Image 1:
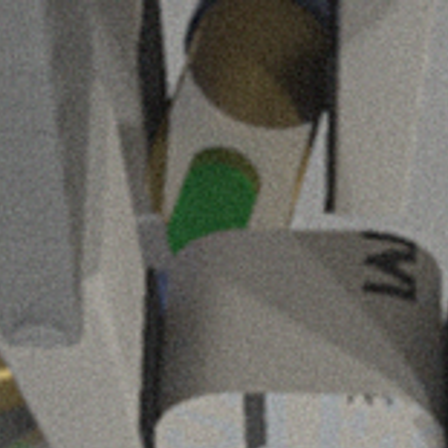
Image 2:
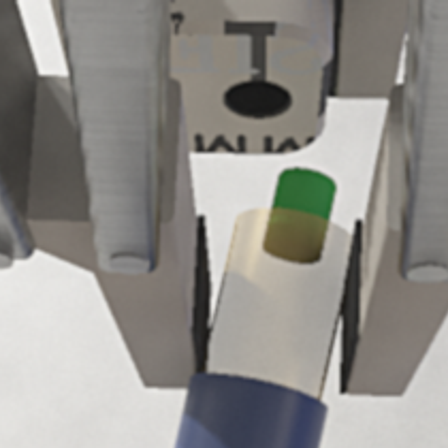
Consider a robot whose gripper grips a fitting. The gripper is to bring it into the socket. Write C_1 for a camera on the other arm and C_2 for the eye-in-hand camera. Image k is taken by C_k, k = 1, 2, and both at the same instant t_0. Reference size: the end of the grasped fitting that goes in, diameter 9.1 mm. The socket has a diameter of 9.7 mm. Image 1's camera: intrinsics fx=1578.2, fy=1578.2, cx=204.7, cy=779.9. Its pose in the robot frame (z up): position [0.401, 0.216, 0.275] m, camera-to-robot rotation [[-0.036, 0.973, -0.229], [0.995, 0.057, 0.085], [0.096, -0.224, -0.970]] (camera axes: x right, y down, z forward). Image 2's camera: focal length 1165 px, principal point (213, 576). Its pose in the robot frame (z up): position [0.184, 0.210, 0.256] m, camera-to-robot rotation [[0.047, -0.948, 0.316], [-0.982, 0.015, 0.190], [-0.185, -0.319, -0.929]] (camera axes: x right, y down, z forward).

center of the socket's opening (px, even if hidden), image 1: (267, 328)
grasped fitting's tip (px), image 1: (202, 243)
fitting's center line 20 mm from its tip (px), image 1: (240, 129)
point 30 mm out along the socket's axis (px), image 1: (276, 129)
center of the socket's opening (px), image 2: (257, 100)
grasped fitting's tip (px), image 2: (308, 179)
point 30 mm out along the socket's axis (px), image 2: (249, 287)
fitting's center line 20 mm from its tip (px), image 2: (278, 308)
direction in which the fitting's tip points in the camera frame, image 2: [0.22, -0.97, 0.04]
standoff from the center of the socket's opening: 13 mm
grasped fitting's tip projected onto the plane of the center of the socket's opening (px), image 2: (311, 102)
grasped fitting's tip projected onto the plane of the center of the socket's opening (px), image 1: (196, 330)

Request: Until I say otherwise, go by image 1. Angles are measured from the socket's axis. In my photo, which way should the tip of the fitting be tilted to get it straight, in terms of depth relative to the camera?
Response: Away from the camera

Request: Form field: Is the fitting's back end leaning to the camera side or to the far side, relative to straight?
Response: The back end leans 4.9° to the far side.

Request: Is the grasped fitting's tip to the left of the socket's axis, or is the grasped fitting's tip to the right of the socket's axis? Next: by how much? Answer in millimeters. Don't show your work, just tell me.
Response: 8 mm left

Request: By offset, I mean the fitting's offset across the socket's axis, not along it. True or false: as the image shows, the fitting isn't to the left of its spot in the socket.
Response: False

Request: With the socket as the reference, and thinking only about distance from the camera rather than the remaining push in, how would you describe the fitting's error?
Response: Further from the camera than the target

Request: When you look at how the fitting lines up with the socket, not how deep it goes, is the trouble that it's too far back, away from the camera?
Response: Yes

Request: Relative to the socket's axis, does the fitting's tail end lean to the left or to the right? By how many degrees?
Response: 10.8° right

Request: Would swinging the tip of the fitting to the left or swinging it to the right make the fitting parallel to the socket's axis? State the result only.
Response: right

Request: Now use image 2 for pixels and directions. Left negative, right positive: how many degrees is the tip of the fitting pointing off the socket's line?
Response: 10.4°
